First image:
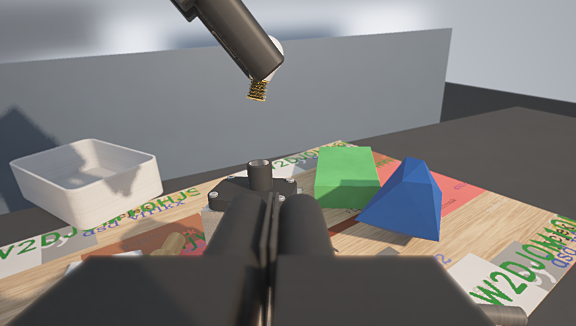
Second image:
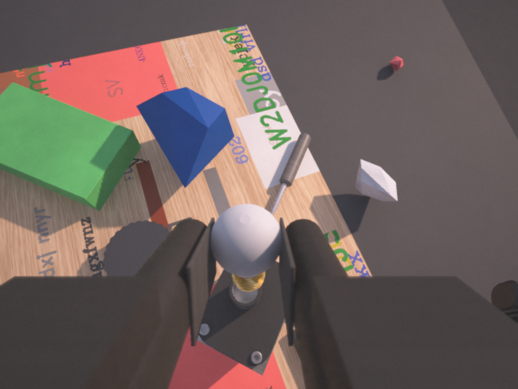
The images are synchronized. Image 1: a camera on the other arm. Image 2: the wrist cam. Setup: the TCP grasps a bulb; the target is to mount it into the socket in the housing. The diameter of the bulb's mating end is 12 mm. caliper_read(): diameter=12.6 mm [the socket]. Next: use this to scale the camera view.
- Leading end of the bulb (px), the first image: (255, 99)
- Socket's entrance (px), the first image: (259, 162)
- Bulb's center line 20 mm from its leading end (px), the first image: (262, 64)
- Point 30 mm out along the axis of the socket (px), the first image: (256, 115)
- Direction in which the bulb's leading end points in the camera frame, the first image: [-0.23, 0.94, 0.24]
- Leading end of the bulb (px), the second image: (248, 276)
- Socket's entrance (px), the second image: (245, 289)
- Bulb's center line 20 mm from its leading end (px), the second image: (247, 248)
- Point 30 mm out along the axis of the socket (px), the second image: (243, 280)
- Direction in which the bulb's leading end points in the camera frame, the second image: [0.00, 0.64, 0.77]
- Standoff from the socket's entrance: 39.9 mm
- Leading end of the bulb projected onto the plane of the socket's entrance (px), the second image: (250, 289)
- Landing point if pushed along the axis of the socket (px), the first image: (259, 164)
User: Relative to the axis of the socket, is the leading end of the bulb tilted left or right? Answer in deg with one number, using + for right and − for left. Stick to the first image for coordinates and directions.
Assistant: -16
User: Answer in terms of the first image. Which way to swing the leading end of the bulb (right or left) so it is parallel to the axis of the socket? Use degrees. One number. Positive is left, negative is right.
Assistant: -16
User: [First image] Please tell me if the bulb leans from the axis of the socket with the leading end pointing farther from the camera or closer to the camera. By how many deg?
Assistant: 3 degrees closer
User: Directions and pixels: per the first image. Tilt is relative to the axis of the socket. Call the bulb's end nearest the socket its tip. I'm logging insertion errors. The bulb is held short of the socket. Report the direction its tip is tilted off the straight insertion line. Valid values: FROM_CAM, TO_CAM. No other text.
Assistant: TO_CAM
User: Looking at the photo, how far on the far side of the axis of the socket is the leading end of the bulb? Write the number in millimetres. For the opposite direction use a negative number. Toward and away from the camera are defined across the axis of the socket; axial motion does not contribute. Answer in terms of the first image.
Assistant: -2.4
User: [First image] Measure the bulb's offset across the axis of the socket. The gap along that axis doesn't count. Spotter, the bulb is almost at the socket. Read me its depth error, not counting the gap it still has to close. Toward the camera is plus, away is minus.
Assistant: +2.4 mm
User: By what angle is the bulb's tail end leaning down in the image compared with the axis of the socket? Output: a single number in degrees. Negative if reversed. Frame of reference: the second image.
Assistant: -16
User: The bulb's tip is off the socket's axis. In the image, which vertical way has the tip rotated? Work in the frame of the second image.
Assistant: Down
